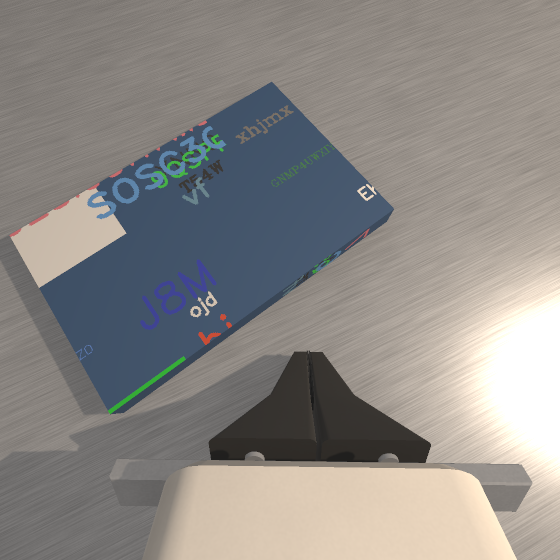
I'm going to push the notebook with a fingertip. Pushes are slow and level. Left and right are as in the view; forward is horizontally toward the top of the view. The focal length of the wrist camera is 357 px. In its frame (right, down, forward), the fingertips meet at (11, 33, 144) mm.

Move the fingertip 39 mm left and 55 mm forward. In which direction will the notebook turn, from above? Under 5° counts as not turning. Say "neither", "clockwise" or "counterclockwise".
neither

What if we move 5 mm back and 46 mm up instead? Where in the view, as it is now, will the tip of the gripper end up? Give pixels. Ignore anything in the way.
(319, 361)

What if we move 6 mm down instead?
(306, 362)
